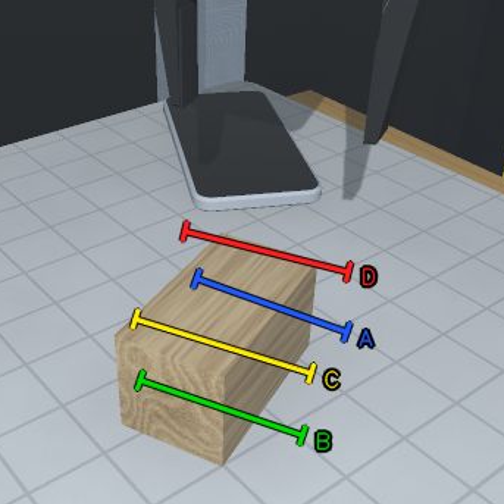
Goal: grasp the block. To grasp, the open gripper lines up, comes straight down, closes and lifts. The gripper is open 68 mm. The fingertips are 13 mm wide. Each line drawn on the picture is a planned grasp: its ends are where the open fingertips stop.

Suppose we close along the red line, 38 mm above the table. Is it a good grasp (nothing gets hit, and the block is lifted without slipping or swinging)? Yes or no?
Yes
